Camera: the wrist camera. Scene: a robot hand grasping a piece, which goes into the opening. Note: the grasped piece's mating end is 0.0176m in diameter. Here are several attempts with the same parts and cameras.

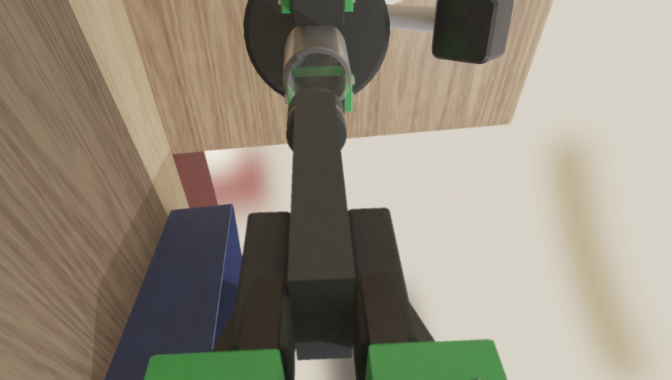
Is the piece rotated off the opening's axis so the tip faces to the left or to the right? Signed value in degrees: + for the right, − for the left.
0
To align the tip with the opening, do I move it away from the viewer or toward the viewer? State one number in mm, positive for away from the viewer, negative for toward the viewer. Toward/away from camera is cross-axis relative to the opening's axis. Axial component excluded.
-4
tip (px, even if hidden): [315, 111]
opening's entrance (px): [317, 80]
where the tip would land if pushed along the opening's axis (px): [314, 93]

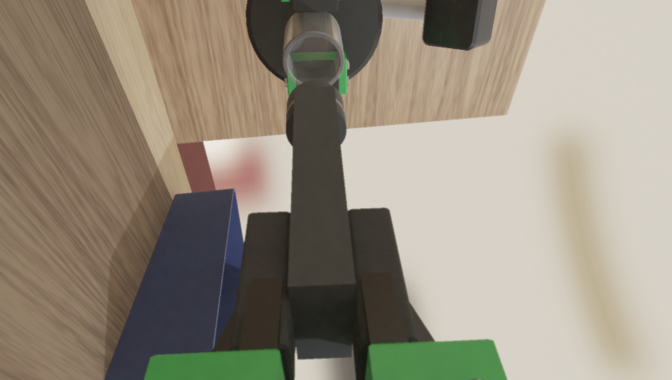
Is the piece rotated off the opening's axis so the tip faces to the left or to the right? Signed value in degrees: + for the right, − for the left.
0
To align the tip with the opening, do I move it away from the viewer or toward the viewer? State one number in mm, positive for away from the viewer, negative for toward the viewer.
0
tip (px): [315, 104]
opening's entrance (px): [313, 62]
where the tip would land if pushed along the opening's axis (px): [313, 62]

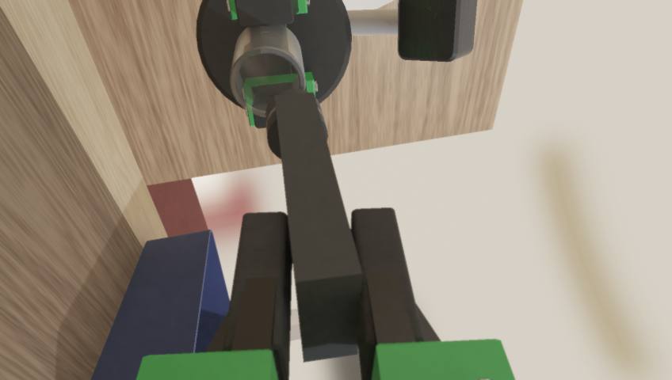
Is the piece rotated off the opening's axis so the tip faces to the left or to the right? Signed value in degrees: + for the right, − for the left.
-2
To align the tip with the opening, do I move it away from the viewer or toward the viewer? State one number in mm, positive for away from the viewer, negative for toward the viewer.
-9
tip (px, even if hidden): [293, 113]
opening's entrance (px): [268, 84]
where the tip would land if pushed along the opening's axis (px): [293, 111]

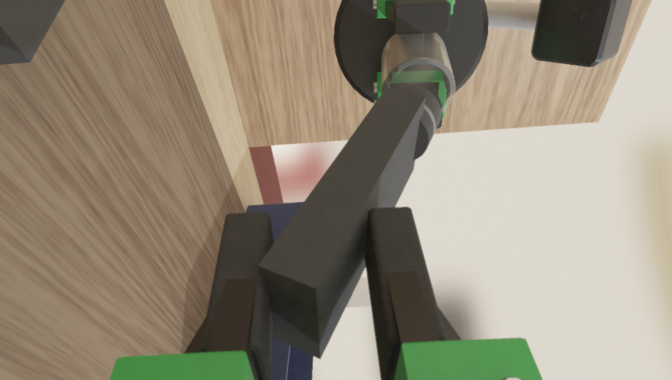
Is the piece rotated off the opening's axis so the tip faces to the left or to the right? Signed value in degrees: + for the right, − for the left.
20
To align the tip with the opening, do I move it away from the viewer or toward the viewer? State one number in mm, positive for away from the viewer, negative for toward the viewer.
-1
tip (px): [413, 110]
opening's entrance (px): [418, 92]
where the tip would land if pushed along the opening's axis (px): [411, 95]

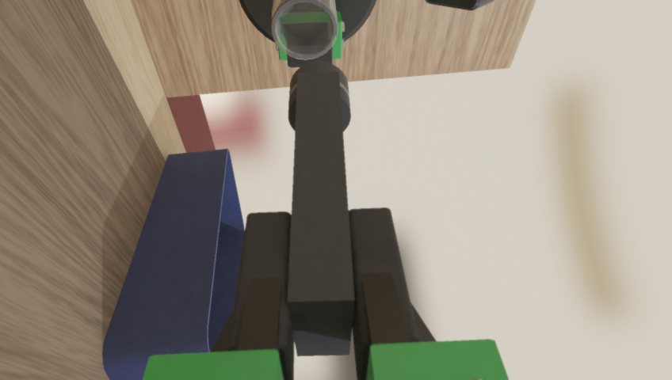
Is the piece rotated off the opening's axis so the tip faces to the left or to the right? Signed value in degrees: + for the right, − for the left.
1
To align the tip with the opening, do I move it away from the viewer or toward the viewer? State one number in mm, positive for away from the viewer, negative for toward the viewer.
-3
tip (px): [319, 85]
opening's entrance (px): [304, 30]
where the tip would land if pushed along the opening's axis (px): [316, 38]

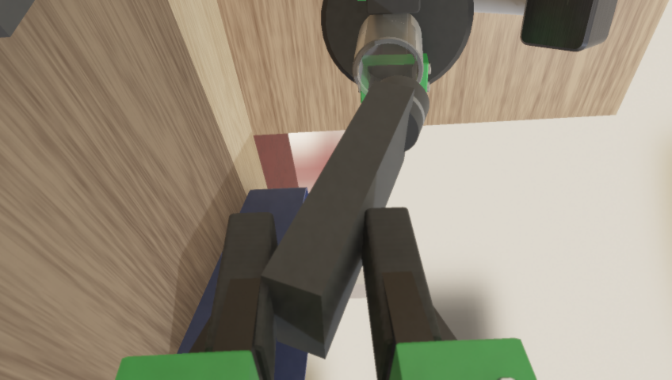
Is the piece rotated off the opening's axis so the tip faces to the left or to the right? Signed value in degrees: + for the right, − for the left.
14
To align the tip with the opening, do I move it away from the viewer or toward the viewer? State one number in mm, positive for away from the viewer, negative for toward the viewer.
-2
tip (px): [400, 100]
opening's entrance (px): [387, 71]
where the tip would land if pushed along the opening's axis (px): [401, 78]
